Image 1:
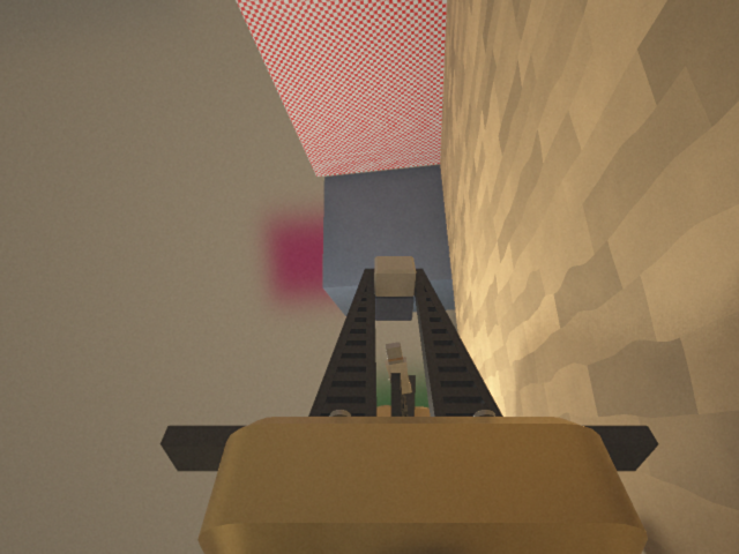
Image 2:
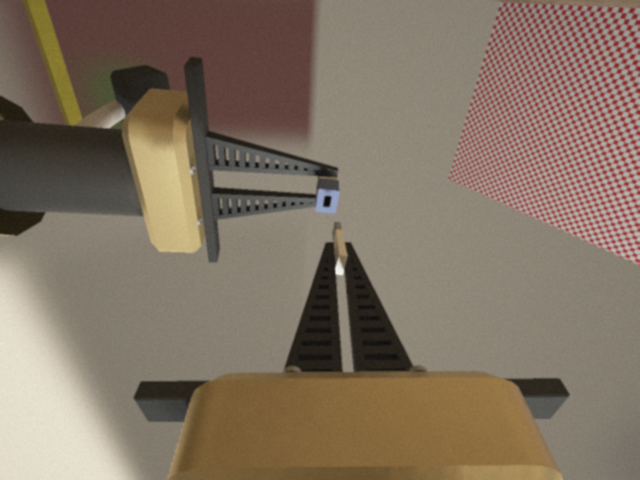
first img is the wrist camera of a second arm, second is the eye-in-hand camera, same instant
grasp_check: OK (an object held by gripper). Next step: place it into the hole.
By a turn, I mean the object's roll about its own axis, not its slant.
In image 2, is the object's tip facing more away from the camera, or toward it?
away
